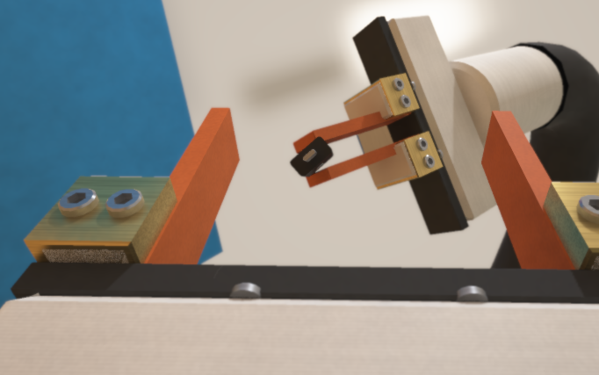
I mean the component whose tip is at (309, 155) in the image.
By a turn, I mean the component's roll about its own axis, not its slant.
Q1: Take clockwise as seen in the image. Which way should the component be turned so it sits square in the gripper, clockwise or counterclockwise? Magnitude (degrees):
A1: 20° clockwise
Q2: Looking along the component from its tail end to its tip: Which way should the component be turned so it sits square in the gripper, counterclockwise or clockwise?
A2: counterclockwise
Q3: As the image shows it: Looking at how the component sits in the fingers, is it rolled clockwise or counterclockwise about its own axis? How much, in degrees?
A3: 20° counterclockwise
